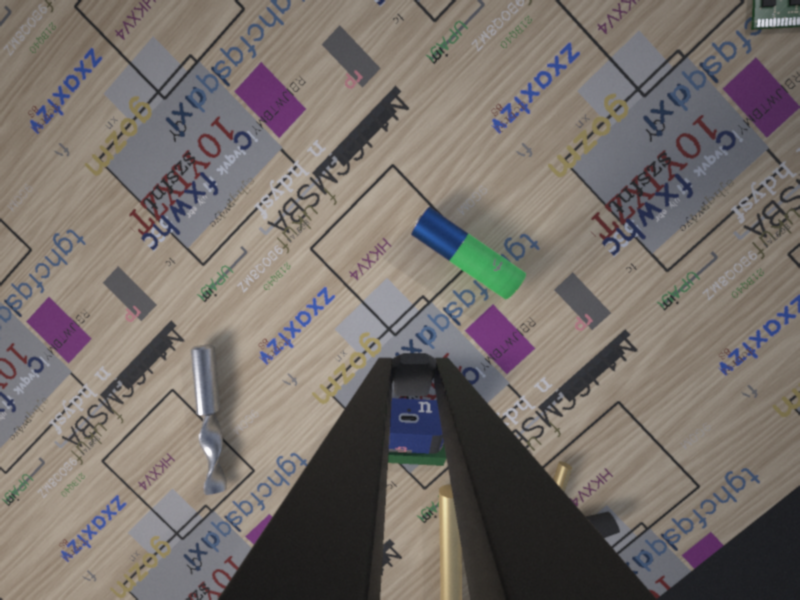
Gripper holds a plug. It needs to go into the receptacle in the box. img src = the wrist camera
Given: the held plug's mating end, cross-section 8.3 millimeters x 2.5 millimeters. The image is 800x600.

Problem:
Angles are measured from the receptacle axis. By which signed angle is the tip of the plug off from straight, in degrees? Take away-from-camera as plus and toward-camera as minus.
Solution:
+13°
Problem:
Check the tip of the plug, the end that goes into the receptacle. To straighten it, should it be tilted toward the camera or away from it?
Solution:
Toward the camera
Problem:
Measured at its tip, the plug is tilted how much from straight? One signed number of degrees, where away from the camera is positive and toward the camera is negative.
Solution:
+13°
